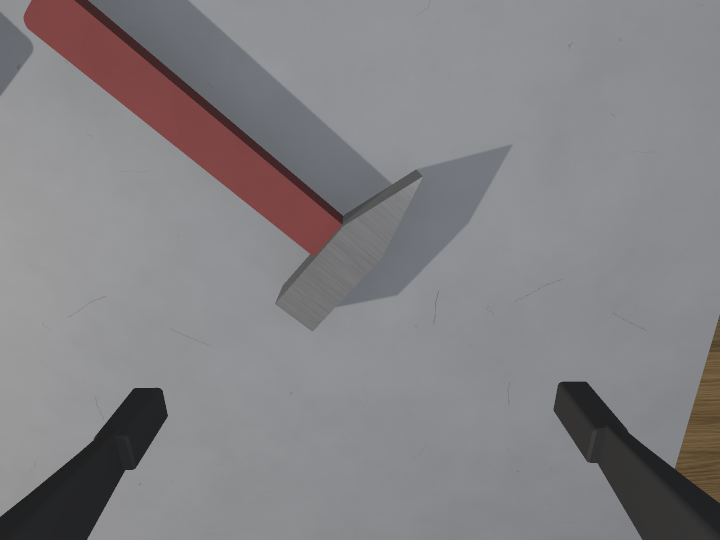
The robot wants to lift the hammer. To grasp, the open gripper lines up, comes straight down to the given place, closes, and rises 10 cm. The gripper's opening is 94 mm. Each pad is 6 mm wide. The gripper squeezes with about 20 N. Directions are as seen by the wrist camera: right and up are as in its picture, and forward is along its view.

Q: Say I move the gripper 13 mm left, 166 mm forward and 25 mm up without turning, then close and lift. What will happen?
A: It swings in the fingers, since they grip too far from its center of mass.

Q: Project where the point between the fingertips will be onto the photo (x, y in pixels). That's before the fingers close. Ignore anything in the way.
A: (339, 279)

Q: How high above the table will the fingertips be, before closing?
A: 18 mm

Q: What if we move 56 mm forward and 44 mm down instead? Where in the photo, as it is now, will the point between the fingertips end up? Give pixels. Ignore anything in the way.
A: (360, 470)

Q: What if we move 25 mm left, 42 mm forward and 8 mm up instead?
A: (285, 337)

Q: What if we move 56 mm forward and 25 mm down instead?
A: (360, 418)

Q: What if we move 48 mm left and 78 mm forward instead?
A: (246, 343)
